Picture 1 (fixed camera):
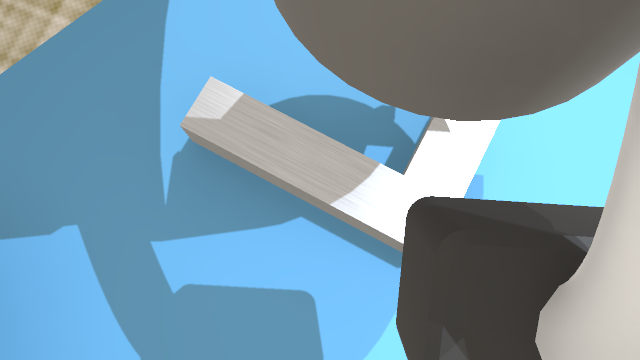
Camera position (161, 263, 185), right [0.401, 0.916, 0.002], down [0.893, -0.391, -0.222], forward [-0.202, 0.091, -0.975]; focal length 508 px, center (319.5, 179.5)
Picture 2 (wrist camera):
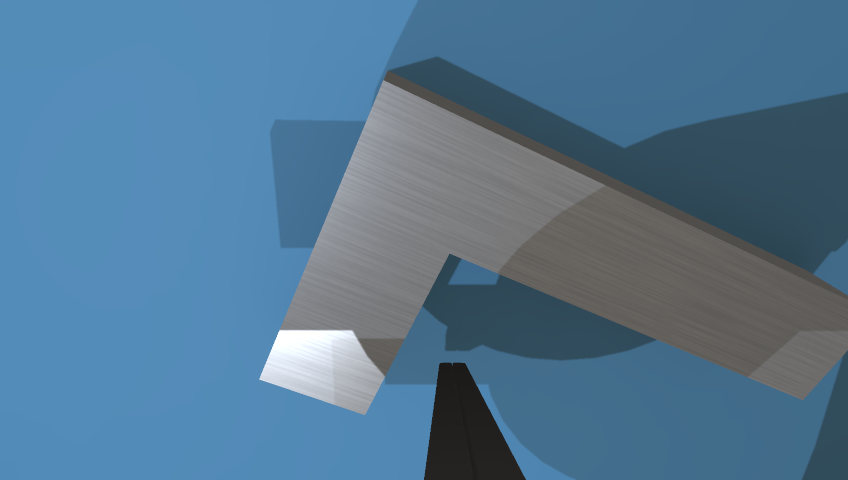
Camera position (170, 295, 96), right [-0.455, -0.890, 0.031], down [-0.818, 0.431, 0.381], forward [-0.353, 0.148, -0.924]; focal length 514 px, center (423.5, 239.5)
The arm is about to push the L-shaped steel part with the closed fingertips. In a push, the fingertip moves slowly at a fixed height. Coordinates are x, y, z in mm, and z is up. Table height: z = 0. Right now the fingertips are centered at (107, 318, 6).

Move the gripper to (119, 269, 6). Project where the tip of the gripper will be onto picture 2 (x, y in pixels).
(657, 219)

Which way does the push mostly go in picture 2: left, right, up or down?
right

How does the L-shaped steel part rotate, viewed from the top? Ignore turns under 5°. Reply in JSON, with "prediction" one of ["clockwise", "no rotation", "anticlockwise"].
{"prediction": "anticlockwise"}
